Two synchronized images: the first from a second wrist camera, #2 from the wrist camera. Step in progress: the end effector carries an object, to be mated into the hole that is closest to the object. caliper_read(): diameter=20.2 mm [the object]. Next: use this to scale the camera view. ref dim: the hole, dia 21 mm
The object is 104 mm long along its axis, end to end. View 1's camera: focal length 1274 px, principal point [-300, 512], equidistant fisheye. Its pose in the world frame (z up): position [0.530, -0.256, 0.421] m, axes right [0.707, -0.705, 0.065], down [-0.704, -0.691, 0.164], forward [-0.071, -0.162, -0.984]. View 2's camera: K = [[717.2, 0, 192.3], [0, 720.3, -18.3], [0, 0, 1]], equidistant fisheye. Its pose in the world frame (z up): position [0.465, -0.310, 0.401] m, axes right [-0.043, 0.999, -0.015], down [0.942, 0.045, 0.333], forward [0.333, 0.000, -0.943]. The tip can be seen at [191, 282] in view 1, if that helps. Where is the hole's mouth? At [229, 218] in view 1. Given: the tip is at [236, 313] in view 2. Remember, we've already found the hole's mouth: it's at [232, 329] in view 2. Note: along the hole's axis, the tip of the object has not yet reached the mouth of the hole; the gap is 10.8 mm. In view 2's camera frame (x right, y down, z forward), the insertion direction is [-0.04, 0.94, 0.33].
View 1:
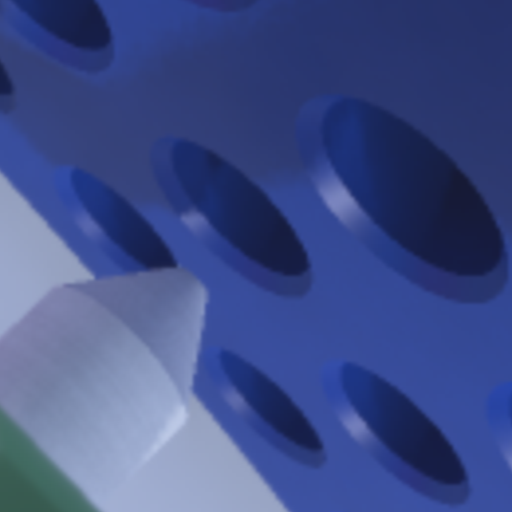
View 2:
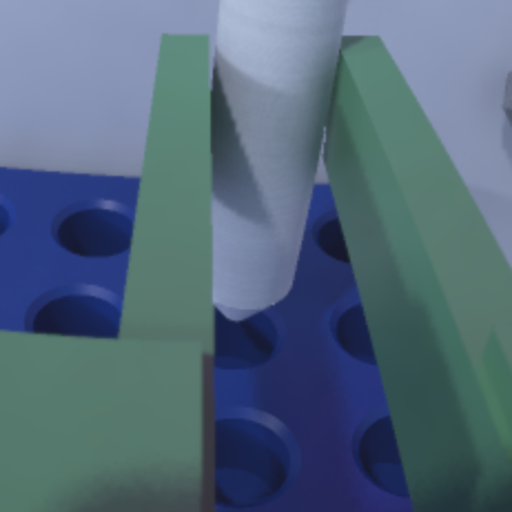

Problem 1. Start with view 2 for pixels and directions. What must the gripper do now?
Tilt the object's tail end 2 degrees to the left, pivoting on its tip. Shift the object 5.4 mm away from the viewer. Then guide it straight in.
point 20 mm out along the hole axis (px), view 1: [116, 337]
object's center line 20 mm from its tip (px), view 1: [66, 406]
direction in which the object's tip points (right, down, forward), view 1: [0.73, -0.68, -0.03]
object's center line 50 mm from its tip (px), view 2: [267, 113]
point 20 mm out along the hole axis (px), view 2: [239, 264]
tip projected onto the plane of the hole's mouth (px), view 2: [232, 346]
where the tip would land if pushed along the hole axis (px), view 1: [252, 217]
